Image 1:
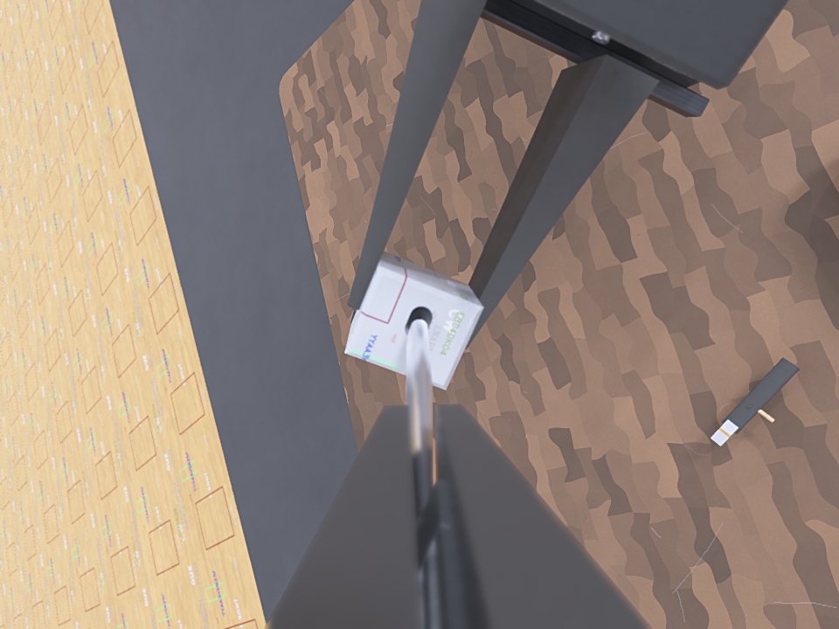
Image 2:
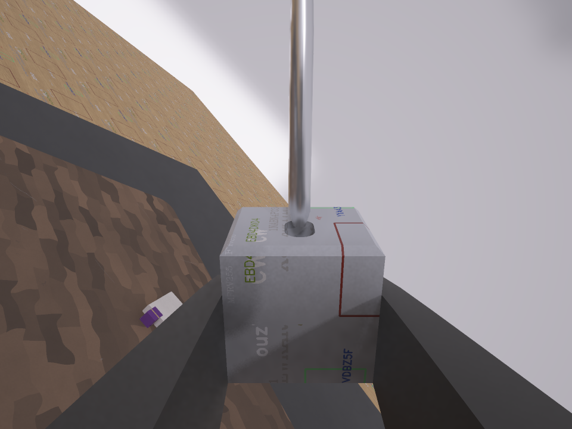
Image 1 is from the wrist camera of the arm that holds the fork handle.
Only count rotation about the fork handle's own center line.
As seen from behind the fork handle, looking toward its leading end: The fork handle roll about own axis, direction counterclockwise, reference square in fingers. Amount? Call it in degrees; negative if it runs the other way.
-19
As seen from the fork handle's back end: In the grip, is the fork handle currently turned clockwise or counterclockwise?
clockwise
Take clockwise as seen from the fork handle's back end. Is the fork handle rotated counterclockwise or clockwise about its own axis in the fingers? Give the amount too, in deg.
clockwise, 19°
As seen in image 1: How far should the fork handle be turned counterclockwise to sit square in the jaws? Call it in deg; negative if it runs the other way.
+19
